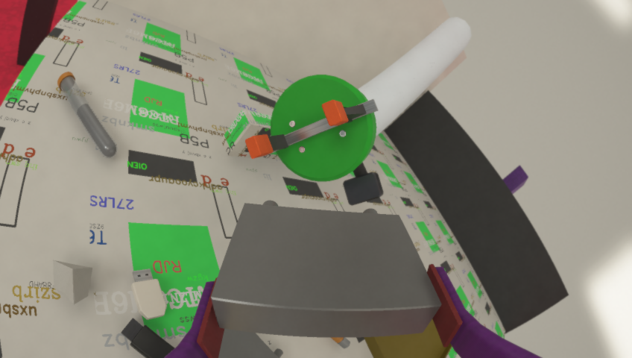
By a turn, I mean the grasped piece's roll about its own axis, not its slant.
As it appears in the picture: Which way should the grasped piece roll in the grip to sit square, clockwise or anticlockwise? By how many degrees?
Anticlockwise, 9°

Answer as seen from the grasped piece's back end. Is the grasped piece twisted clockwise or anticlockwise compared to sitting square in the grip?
Clockwise

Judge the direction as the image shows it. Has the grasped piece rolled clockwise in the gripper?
Yes

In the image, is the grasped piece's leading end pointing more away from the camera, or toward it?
Away
